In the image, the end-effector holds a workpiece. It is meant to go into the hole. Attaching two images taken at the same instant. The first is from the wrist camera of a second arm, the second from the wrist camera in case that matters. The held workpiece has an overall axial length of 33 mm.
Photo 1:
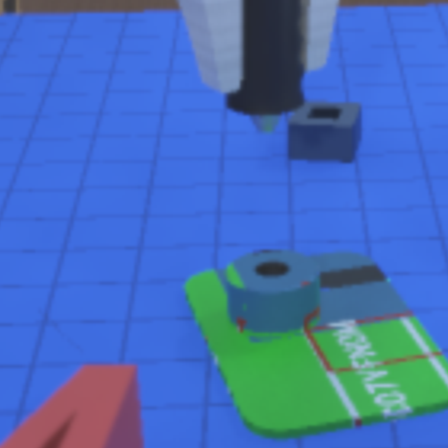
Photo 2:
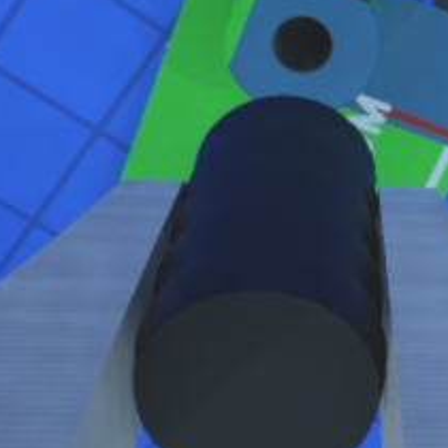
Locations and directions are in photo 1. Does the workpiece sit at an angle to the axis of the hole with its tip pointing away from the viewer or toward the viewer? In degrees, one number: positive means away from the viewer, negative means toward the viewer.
0
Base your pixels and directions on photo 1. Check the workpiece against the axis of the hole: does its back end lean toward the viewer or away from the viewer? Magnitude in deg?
0 deg
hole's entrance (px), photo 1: (272, 269)
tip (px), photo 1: (266, 130)
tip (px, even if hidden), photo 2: (289, 150)
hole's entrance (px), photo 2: (302, 44)
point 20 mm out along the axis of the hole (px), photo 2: (294, 109)
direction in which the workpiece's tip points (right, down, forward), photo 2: [-0.05, -0.38, 0.92]
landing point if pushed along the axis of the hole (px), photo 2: (302, 44)
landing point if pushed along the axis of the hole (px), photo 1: (272, 269)
